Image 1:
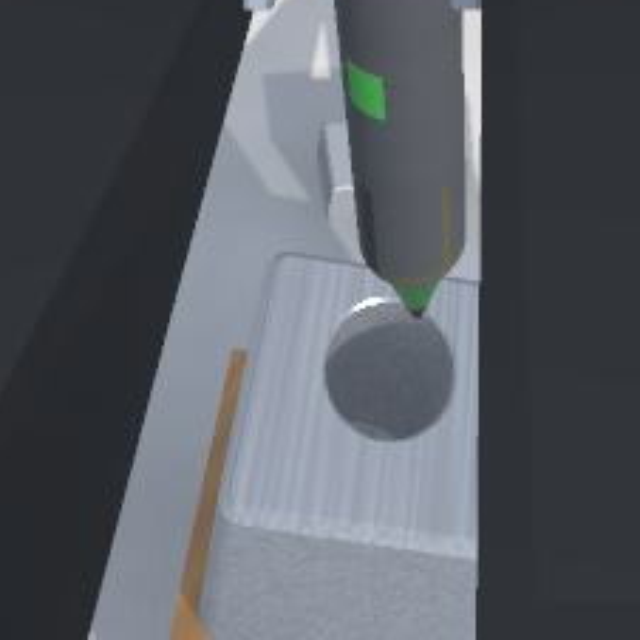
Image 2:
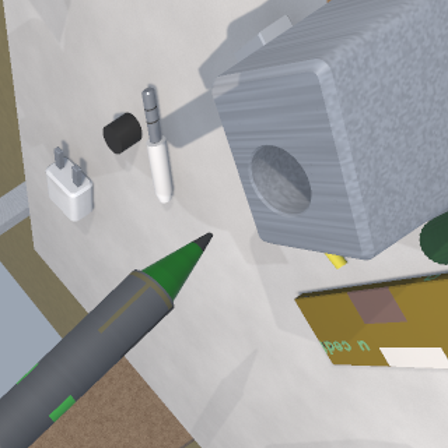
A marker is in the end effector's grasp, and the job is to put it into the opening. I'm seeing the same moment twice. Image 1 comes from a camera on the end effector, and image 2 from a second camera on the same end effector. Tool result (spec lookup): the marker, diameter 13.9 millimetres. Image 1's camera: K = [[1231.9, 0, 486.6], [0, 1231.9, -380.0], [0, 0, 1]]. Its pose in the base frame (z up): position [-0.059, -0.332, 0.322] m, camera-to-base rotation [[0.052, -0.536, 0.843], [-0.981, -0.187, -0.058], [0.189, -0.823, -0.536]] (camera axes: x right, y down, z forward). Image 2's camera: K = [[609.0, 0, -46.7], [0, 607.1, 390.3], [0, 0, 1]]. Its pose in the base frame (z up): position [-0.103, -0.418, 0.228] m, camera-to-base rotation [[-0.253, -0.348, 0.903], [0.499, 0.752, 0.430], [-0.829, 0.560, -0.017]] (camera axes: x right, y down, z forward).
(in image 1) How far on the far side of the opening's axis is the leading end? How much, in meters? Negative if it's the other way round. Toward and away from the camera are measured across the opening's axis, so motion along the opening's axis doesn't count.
-0.004
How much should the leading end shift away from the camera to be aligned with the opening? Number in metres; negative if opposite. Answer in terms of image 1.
+0.004
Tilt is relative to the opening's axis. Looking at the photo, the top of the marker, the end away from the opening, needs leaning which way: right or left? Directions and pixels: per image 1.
right
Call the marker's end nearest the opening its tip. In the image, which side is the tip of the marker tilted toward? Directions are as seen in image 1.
Right
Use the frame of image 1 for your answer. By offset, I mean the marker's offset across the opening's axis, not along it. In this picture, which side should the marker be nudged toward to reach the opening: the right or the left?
It should be nudged toward the left.
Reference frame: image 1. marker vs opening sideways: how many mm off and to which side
2 mm, right
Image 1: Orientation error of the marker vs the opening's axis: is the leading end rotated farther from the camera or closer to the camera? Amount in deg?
Farther, 3.0°
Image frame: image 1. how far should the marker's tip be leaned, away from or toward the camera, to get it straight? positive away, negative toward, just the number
-3.0°
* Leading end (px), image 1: (417, 313)
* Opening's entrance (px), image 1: (390, 366)
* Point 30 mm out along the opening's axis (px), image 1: (421, 258)
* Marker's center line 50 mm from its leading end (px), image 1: (403, 86)
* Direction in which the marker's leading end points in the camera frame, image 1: [0.00, 0.83, 0.55]
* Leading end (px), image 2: (210, 234)
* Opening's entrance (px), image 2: (278, 182)
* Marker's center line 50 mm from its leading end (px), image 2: (65, 373)
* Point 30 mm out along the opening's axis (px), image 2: (182, 246)
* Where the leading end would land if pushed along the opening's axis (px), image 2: (290, 180)
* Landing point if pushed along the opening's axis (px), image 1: (391, 399)
